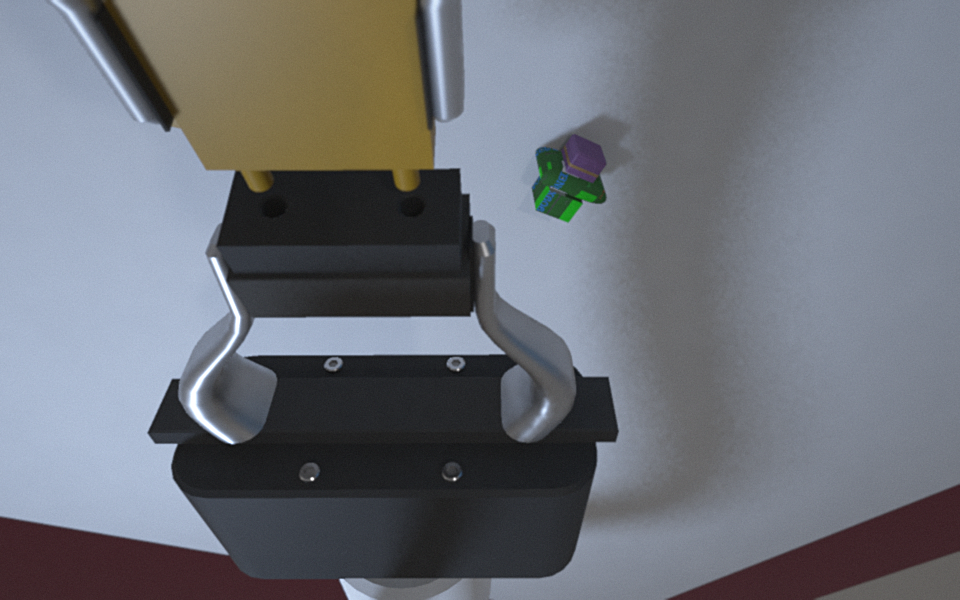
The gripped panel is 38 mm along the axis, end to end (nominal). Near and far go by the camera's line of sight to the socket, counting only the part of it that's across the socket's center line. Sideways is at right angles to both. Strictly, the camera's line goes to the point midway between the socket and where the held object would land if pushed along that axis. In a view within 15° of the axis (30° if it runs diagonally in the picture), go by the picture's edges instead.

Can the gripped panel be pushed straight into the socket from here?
Yes. It's lined up and straight, so slide it straight in.

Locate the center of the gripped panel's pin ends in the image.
(335, 183)

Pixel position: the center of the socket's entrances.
(342, 205)

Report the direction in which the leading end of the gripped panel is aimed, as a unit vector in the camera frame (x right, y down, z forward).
[0.01, 0.48, 0.88]

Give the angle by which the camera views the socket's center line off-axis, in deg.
40

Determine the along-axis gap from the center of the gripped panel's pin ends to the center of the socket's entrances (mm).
6.0

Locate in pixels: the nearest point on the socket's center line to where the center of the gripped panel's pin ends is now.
(335, 183)

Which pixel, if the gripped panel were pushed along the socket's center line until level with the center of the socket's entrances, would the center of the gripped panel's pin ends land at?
(342, 205)
